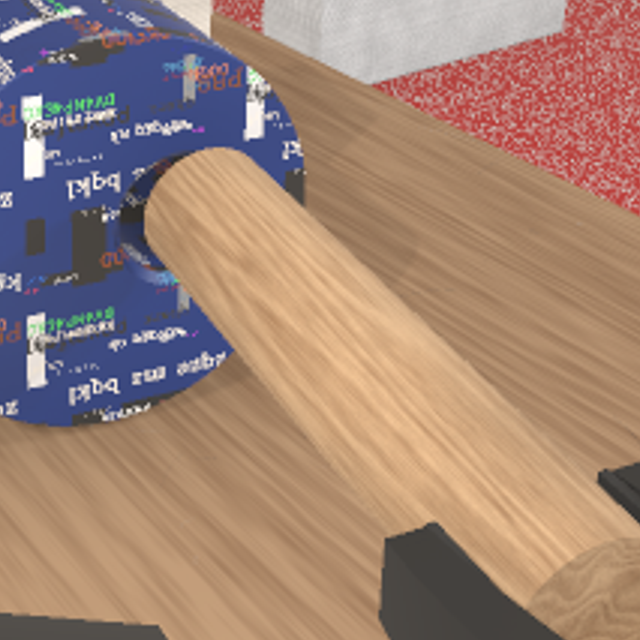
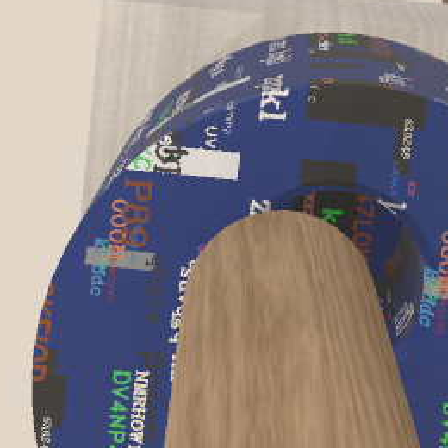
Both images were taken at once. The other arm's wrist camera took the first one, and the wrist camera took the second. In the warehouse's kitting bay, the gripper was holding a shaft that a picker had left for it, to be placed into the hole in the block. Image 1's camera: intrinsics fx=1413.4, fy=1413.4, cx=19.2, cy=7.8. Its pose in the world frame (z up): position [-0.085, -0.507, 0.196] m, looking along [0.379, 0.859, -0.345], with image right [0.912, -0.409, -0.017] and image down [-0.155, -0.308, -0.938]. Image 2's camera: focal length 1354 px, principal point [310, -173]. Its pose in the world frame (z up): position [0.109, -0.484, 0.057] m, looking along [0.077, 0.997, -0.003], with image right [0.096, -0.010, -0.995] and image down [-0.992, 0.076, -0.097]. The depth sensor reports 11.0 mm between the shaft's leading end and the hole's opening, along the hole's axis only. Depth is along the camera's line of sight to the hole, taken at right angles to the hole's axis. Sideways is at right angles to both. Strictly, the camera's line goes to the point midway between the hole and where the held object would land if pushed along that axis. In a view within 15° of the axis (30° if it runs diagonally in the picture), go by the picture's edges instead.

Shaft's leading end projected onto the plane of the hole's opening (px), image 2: [281, 281]
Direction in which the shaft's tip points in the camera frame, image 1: [-0.34, -0.36, 0.87]
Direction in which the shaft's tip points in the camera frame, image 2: [-0.05, 0.00, 1.00]
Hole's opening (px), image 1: [181, 218]
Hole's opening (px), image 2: [332, 285]
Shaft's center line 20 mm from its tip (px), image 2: [283, 361]
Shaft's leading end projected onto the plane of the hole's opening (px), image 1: [182, 185]
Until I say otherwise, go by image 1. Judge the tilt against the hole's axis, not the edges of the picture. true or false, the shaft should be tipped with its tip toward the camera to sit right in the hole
false
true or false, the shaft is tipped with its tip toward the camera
true
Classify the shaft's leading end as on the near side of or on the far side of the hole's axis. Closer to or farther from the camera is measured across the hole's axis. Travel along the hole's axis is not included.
Near side
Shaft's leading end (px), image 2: [279, 307]
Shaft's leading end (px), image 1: [205, 208]
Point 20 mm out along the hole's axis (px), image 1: [224, 262]
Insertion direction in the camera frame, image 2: [0.00, 0.00, 1.00]
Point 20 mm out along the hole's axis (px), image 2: [335, 334]
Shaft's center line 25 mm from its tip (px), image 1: [264, 271]
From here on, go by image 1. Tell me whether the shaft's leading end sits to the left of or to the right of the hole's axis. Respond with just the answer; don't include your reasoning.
Right
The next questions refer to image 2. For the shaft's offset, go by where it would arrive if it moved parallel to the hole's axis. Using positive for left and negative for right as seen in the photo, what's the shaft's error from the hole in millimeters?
+7.9 mm
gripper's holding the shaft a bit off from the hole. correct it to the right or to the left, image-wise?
to the right
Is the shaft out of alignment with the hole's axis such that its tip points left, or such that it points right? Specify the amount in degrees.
3° left
